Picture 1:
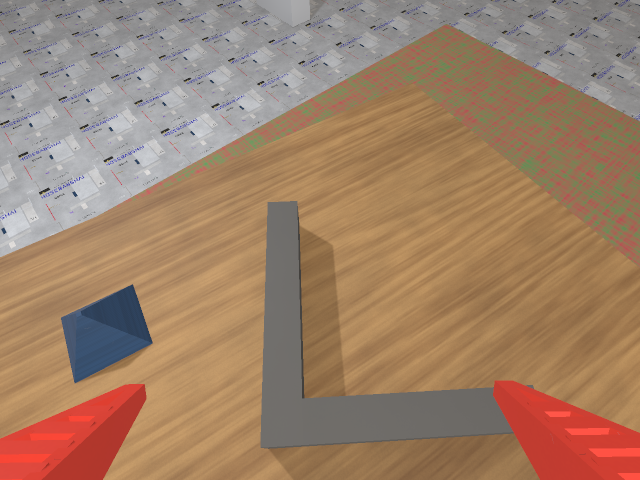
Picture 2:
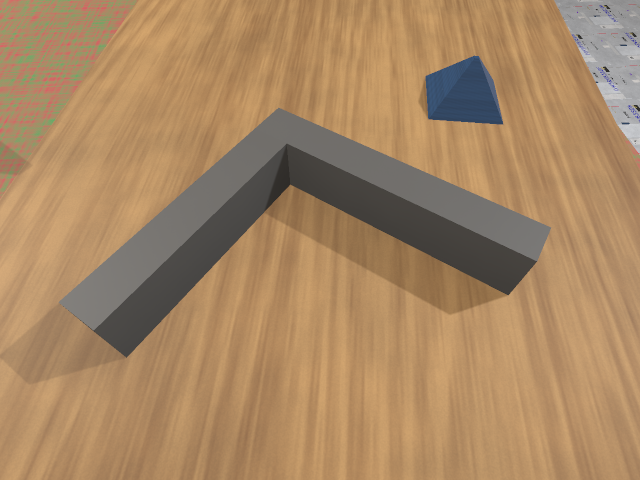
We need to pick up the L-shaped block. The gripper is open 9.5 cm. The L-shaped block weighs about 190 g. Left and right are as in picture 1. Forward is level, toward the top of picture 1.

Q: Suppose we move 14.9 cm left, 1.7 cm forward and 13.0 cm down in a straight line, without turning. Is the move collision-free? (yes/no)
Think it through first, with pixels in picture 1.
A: Path of the gripper's tip: [320, 389] to [78, 393]
Height above the table: 14.1 cm to 1.1 cm
Nothing is in the way.
Answer: yes
